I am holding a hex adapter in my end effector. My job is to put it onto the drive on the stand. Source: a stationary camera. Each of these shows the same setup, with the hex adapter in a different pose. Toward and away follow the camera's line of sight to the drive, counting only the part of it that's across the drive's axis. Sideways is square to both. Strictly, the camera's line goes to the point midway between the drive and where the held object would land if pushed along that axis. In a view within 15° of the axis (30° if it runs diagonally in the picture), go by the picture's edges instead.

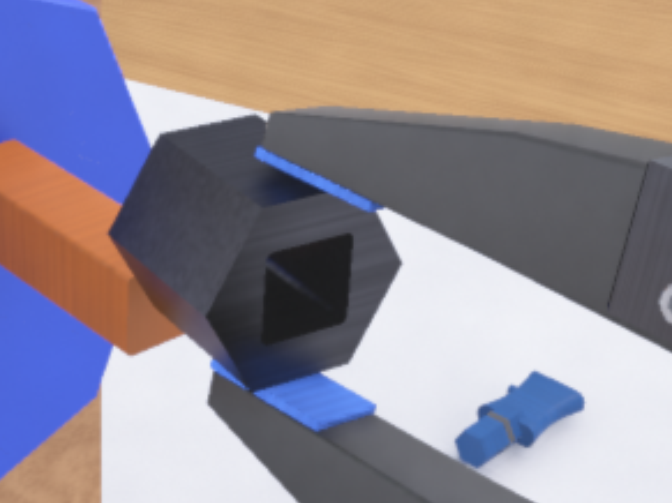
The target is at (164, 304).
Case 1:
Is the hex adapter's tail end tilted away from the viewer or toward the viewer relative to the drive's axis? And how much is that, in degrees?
toward, 7 degrees
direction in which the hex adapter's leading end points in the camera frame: [-0.55, -0.36, 0.76]

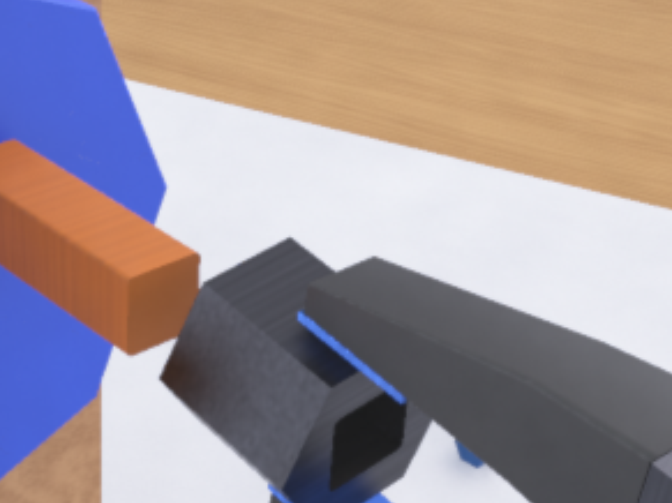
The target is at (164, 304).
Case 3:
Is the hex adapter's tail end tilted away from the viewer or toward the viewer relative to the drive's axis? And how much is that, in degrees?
away, 6 degrees
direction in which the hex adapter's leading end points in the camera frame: [-0.65, -0.47, 0.60]

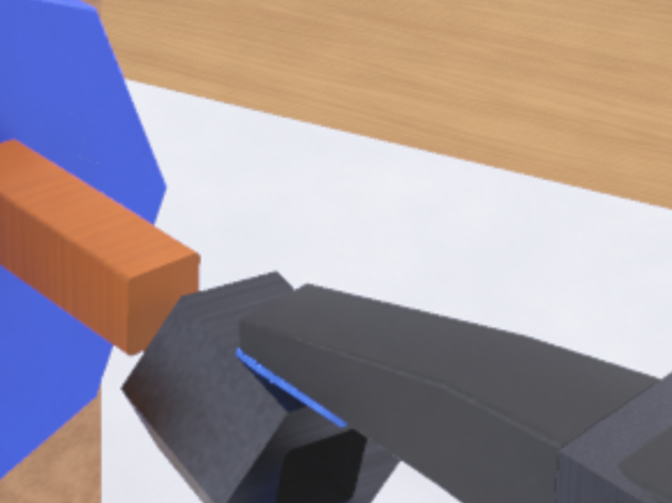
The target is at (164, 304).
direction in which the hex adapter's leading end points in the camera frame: [-0.55, -0.50, 0.67]

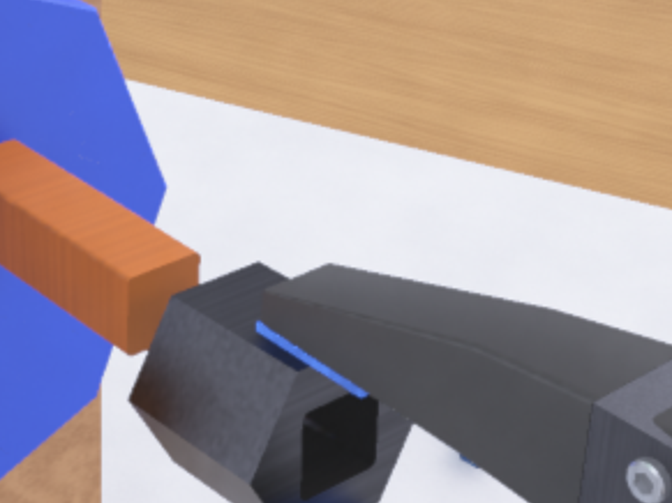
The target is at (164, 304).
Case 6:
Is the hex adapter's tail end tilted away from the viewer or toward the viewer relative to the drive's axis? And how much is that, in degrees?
toward, 2 degrees
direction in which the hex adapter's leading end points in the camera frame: [-0.65, -0.31, 0.69]

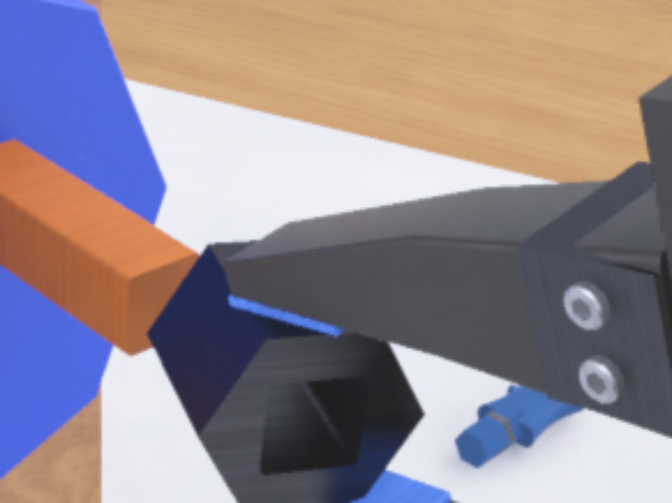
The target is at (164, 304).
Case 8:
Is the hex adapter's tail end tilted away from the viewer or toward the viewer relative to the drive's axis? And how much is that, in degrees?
toward, 18 degrees
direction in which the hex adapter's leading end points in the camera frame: [-0.31, -0.41, 0.86]
